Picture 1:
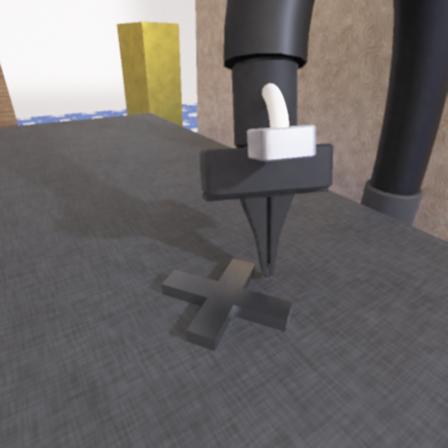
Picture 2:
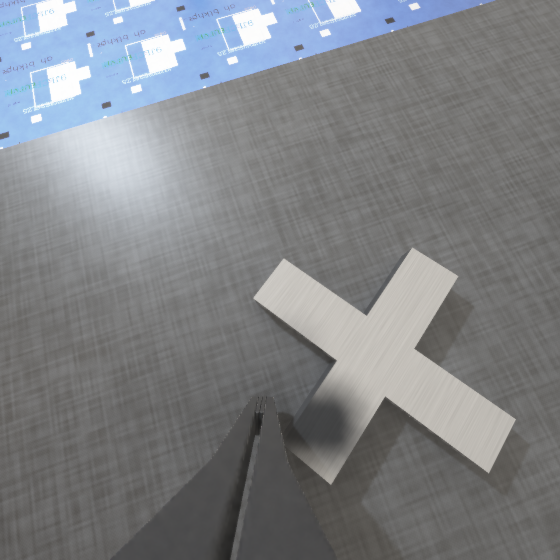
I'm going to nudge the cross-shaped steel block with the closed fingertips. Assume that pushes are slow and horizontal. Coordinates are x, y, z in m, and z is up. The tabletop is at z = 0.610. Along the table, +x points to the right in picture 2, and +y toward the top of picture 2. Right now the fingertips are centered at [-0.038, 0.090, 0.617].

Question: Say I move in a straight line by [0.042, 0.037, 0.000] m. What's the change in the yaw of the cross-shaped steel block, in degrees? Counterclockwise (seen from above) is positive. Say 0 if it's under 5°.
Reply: -15
